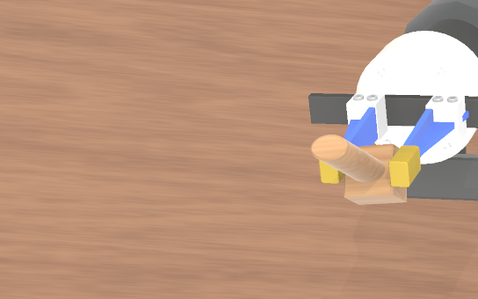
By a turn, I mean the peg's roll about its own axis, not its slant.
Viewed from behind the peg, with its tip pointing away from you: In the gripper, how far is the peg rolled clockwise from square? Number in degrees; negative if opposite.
6
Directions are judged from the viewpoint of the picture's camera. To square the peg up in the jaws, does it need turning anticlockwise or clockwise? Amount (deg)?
6° clockwise
